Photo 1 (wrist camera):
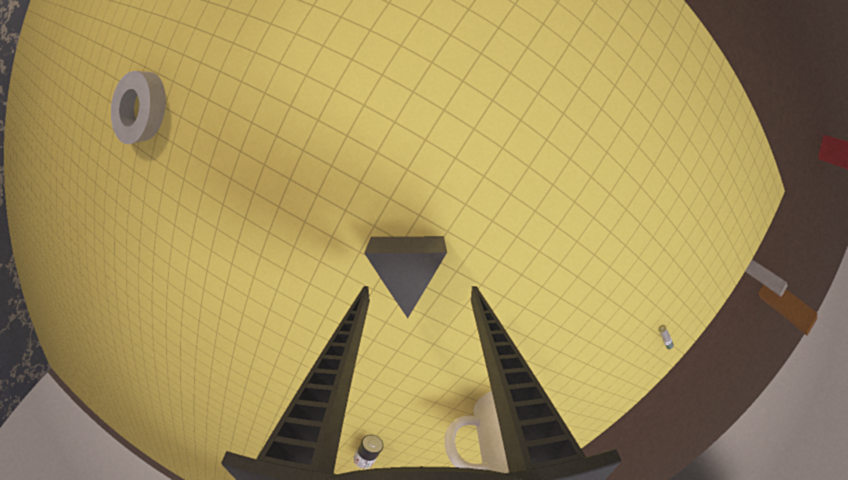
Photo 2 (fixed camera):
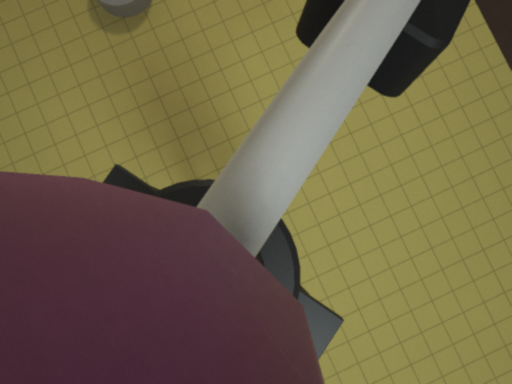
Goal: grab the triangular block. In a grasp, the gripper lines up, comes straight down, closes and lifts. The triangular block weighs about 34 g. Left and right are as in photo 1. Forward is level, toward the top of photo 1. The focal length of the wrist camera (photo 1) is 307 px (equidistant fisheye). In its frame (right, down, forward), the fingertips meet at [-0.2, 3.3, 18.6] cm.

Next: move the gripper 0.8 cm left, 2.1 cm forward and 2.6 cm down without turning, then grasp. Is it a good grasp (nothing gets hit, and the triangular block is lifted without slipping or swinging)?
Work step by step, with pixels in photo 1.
Open fingertips: [361, 245] and [456, 245]
Their height above the table: 1.5 cm
Way in: clear.
The fingers overlap it by 1.3 cm from their tips.
Width at the pads: 5.1 cm
Once gripped, the pads press on it head-on.
Weight: about 34 g
Center of mass: [406, 266], 1.6 cm horizontally from the middle of where it's gripped
The pads can hold that.
Answer: Yes
